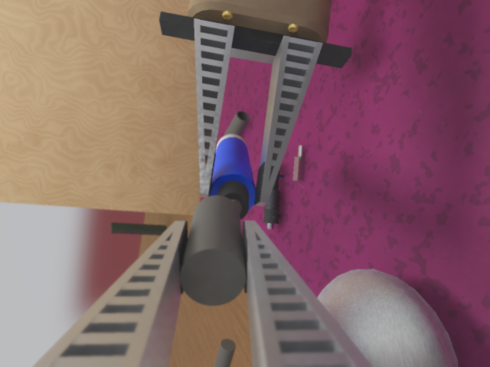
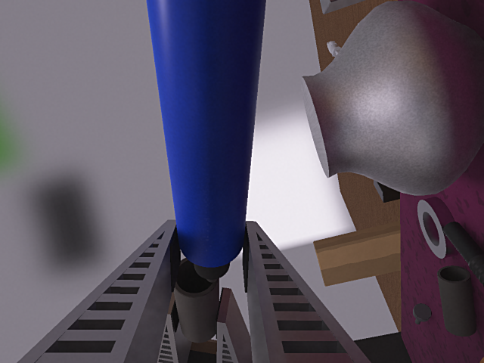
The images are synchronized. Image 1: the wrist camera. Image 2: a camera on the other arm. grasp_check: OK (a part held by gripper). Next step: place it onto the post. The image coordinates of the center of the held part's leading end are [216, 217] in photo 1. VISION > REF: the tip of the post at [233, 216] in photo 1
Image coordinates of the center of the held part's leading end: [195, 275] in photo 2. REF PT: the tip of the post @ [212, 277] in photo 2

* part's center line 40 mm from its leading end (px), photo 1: [213, 265]
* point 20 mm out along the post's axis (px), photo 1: [234, 238]
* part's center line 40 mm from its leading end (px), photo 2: [199, 316]
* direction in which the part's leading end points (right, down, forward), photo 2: [0.03, -0.71, -0.71]
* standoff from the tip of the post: 0.03 cm
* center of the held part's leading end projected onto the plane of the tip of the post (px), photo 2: [195, 274]
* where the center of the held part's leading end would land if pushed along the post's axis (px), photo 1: [216, 216]
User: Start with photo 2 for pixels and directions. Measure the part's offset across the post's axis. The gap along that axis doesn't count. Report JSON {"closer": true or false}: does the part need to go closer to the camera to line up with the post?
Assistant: {"closer": true}
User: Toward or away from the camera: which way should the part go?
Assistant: Toward the camera
